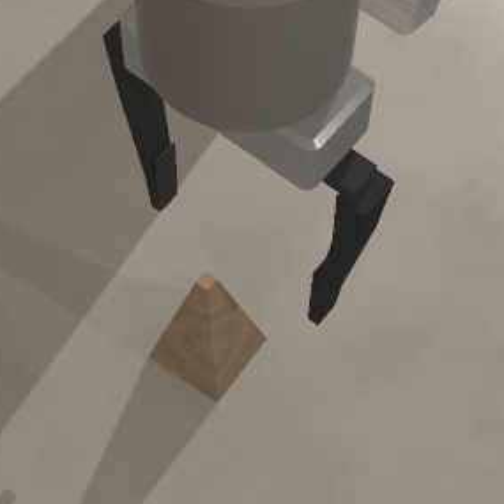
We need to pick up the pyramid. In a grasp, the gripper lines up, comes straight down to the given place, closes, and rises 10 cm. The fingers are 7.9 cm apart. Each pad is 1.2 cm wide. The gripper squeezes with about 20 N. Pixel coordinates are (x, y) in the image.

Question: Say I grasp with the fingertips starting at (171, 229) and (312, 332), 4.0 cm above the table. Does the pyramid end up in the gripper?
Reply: No
